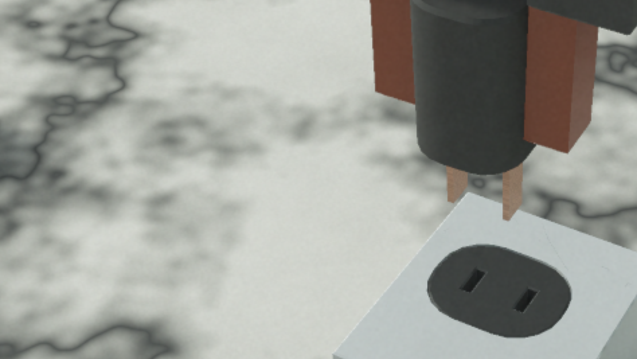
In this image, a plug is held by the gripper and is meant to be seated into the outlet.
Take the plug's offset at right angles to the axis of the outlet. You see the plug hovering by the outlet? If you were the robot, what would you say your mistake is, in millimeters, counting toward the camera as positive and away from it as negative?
-4.9 mm
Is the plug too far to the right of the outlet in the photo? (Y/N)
N
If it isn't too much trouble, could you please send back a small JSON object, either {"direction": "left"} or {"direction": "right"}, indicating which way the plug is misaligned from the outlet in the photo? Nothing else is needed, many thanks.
{"direction": "left"}
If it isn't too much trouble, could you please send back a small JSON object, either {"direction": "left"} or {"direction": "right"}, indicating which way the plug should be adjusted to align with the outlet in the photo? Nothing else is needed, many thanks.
{"direction": "right"}
